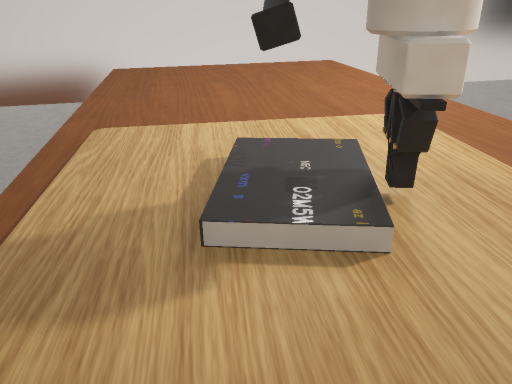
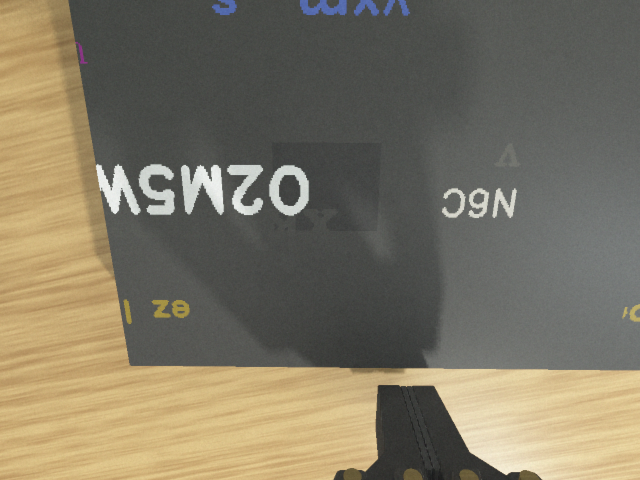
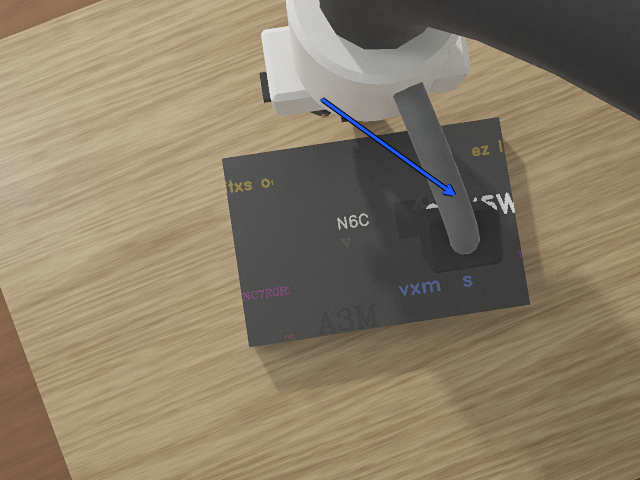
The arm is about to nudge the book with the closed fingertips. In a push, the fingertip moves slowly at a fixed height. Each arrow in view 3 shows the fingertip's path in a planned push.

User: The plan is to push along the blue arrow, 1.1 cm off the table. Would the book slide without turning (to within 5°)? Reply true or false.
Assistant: false
